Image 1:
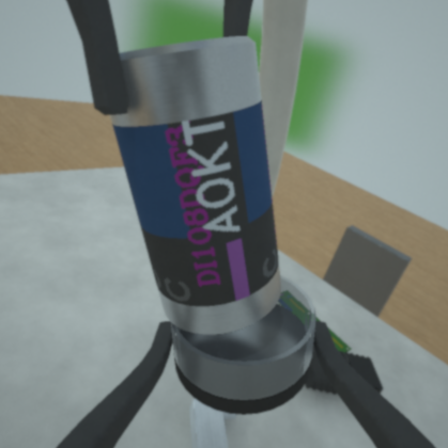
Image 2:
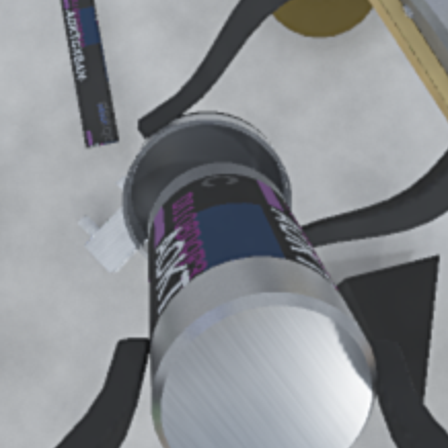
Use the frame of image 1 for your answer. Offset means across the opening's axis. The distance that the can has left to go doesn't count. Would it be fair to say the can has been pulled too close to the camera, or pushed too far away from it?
pushed
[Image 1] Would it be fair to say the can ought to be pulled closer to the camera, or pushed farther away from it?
pulled
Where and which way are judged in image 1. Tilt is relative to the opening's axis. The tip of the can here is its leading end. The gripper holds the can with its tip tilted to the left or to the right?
The tip is tilted to the right.
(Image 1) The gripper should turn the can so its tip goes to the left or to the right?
So the tip goes to the left.
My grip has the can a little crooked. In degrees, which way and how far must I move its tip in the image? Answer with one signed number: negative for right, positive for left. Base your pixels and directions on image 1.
8°
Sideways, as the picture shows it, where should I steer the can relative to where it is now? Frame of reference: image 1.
Further right
